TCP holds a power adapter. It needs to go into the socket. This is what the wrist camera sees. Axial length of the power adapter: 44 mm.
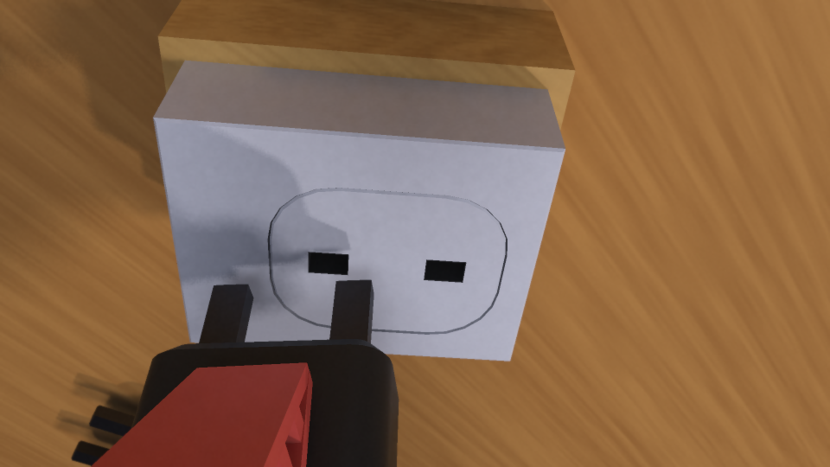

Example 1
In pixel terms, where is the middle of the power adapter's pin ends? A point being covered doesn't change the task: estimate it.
[294, 287]
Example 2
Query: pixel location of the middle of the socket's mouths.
[386, 267]
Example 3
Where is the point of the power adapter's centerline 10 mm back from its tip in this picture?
[287, 334]
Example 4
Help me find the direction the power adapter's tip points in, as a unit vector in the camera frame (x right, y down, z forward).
[0.01, -0.74, 0.67]
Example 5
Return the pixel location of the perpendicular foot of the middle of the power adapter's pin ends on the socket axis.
[385, 293]
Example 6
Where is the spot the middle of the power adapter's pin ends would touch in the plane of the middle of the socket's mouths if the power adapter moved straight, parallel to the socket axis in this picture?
[299, 261]
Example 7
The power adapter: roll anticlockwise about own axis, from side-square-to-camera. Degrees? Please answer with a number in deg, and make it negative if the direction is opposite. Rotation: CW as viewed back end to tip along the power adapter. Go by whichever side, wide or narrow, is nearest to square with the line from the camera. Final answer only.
17
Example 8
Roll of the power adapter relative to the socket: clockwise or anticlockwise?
Anticlockwise
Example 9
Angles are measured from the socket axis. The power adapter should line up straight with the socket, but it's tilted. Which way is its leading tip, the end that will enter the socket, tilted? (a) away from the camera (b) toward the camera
b
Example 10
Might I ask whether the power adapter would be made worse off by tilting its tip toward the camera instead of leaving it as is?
Yes
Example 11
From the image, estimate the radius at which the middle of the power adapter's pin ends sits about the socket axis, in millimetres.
16.4
